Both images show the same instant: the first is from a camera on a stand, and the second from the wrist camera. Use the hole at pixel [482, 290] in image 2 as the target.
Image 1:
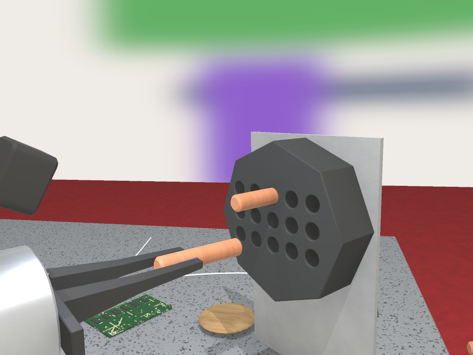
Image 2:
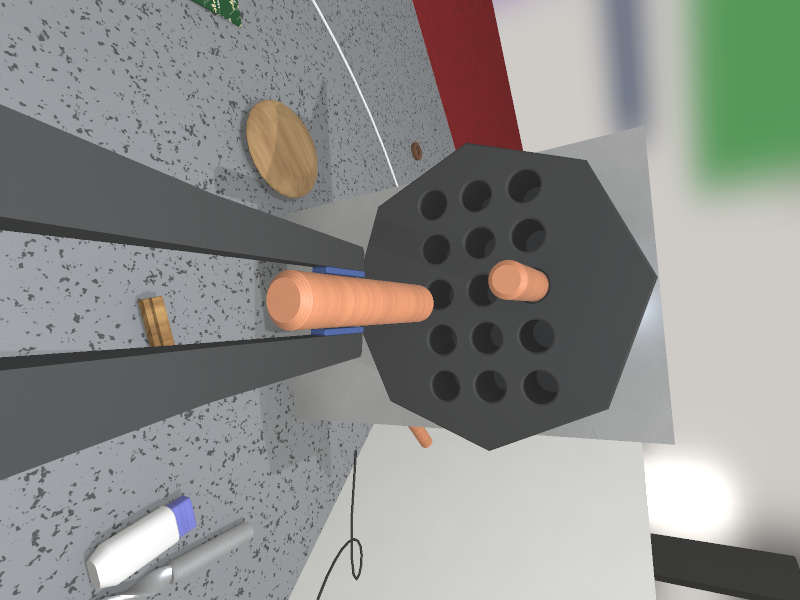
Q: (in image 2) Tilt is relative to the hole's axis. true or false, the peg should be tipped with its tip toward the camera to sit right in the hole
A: true
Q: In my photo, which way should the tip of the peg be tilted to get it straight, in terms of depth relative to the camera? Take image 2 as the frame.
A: Toward the camera
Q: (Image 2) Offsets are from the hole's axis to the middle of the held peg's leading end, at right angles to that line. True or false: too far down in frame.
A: True
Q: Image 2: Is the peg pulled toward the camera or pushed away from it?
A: pushed
